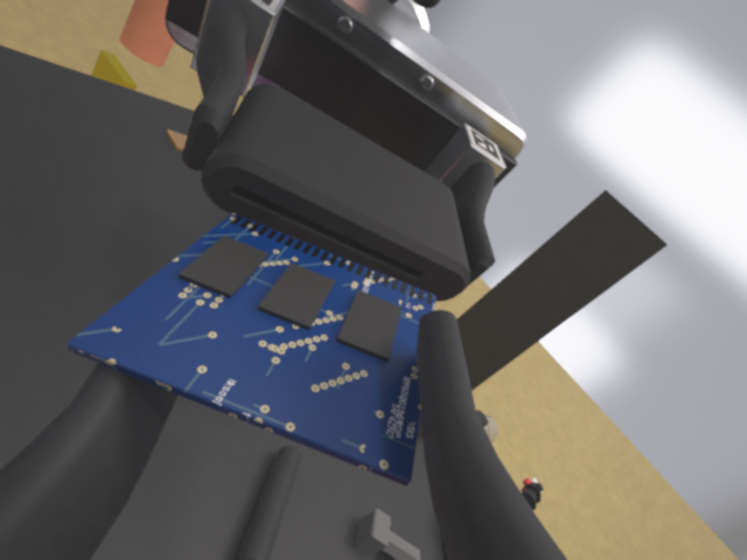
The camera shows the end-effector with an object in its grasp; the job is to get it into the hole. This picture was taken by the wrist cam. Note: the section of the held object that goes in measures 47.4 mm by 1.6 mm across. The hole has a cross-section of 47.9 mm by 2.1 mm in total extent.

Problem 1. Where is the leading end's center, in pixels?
[334, 257]
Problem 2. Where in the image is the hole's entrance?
[336, 237]
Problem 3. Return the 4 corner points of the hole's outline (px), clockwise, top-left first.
[234, 186], [422, 273], [417, 278], [231, 193]
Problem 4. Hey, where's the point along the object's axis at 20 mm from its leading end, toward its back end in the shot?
[301, 312]
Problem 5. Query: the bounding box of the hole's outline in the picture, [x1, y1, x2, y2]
[231, 186, 422, 278]
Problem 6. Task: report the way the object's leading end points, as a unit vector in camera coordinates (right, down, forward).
[0.21, -0.53, 0.82]
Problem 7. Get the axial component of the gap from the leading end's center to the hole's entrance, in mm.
6.5
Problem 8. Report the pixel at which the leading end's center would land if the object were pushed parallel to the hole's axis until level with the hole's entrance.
[336, 237]
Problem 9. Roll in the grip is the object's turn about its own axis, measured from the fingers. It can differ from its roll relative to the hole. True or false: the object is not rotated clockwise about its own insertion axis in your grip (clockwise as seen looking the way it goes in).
False
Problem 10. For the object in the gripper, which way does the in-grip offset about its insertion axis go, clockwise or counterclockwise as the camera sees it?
clockwise
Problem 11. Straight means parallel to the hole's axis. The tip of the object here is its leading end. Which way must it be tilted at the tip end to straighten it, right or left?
left
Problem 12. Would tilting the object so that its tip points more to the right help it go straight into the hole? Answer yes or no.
no
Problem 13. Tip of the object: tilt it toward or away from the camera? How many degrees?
Toward, 12°
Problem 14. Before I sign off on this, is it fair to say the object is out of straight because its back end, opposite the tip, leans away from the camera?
No
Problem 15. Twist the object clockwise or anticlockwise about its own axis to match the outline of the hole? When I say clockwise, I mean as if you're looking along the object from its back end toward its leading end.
Clockwise
